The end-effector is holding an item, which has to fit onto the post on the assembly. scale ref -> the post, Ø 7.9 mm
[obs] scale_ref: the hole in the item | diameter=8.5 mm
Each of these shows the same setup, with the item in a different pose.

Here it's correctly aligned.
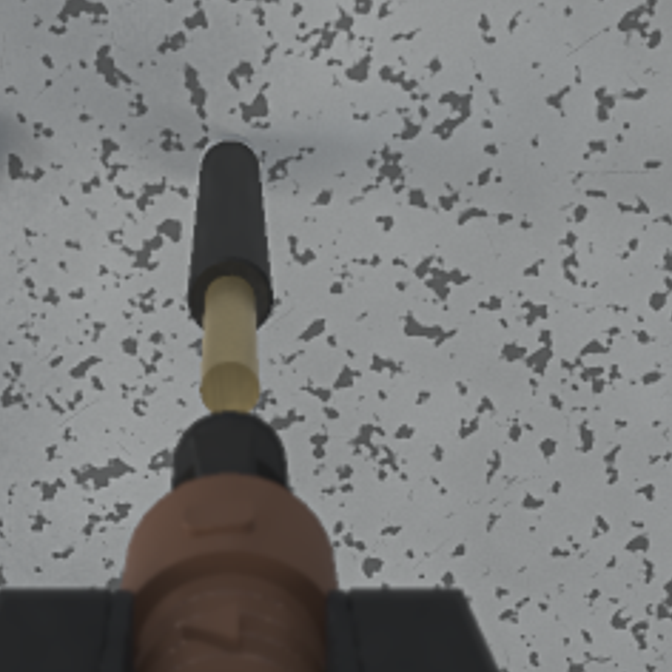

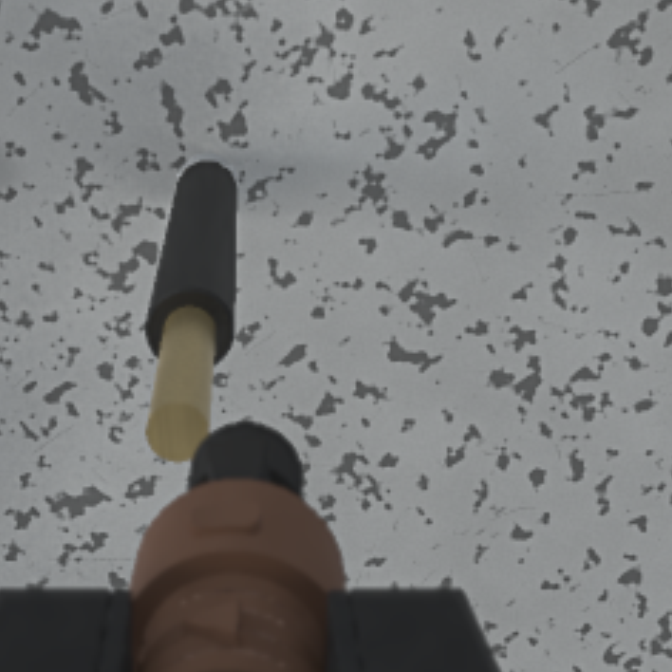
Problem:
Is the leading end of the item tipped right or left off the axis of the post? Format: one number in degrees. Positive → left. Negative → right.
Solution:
-2
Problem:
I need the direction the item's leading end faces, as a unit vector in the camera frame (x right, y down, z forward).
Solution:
[0.04, -0.18, 0.98]

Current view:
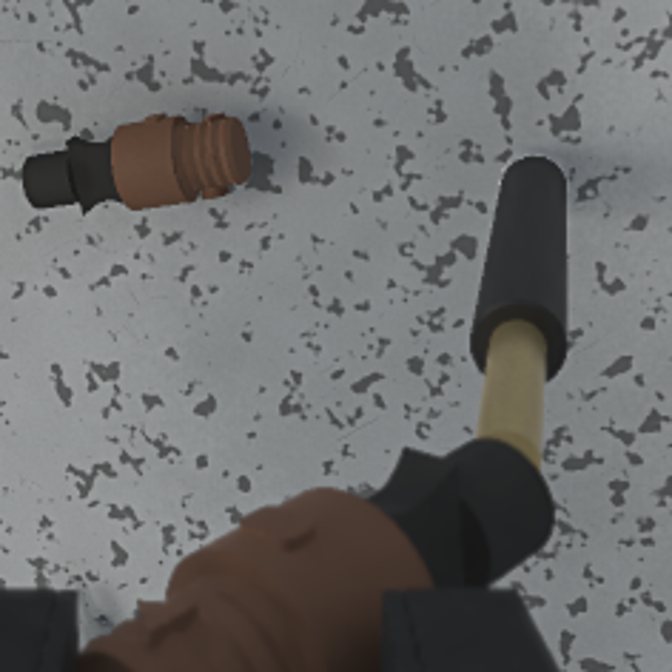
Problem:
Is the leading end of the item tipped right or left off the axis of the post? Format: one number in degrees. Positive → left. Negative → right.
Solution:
-31
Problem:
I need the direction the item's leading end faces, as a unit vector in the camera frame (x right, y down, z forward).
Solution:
[0.71, -0.19, 0.68]
